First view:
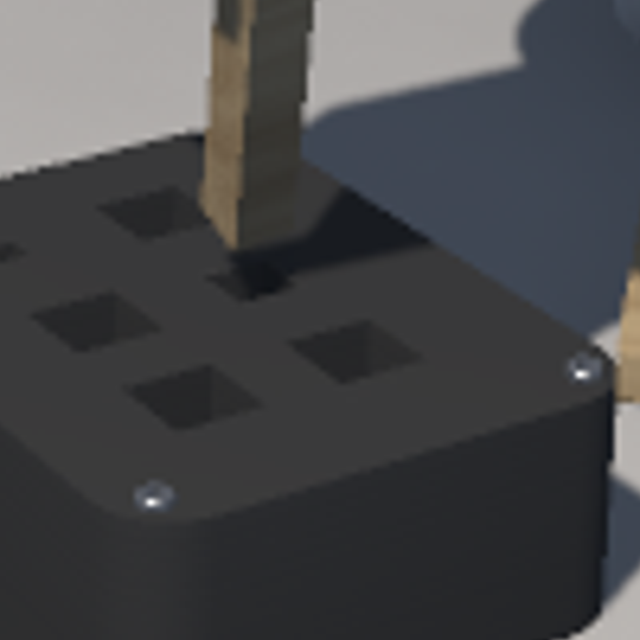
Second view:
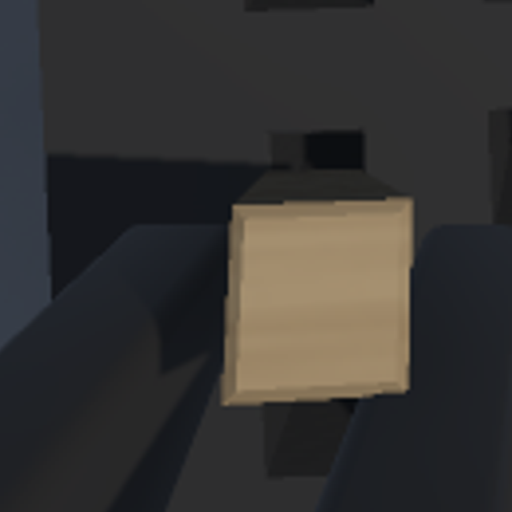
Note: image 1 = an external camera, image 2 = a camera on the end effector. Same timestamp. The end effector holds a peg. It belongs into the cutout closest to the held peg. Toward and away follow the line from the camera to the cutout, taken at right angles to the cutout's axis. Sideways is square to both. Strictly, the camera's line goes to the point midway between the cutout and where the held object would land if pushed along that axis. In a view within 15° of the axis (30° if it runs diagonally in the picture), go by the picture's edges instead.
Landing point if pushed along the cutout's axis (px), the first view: (246, 281)
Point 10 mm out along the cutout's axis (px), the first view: (254, 201)
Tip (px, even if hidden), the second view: (310, 219)
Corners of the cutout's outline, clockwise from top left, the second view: (268, 136), (361, 132), (364, 223), (272, 227)
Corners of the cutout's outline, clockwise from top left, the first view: (204, 274), (263, 258), (301, 284), (242, 301)
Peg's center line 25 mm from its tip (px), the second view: (312, 234)
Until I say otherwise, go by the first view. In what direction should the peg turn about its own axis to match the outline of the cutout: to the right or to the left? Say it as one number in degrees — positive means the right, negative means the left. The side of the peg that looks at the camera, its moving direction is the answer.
+3
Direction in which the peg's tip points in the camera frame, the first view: [-0.02, 0.64, 0.77]
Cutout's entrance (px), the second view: (317, 180)
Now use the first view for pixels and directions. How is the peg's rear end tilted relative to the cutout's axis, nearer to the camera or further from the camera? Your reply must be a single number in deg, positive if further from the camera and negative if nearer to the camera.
-24
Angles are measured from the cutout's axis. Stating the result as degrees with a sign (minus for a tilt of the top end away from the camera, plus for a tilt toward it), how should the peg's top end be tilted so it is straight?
-24°
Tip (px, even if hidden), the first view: (247, 220)
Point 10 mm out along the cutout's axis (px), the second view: (294, 231)
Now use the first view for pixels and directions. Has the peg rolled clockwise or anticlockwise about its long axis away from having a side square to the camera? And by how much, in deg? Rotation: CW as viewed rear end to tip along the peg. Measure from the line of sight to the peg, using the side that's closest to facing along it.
Hard to tell from this view: probably between 18 deg anticlockwise and 62 deg anticlockwise. A closer look or another angle would help.
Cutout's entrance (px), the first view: (253, 279)
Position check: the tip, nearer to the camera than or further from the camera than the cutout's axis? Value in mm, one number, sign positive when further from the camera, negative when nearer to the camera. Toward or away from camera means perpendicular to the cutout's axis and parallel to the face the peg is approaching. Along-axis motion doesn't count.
-0.5
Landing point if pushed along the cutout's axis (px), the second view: (327, 179)
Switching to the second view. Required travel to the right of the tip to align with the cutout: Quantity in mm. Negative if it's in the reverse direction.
-0.8
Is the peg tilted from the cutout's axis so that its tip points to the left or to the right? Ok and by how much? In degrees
1 deg left
